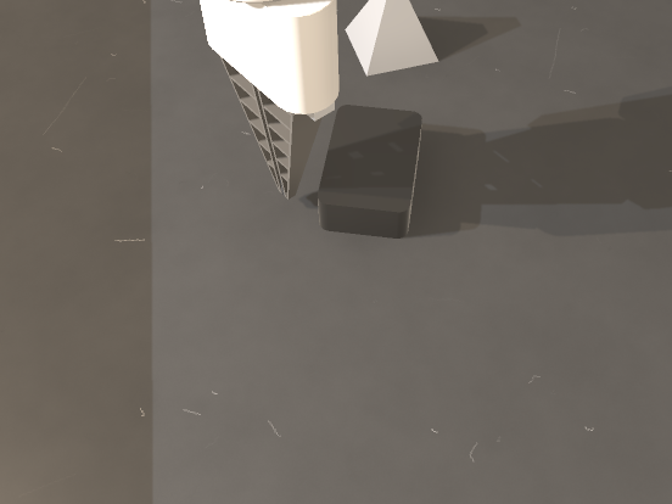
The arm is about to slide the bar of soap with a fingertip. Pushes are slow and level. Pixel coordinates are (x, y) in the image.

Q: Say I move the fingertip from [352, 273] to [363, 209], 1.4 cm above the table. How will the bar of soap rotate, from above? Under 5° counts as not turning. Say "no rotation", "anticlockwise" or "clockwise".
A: no rotation
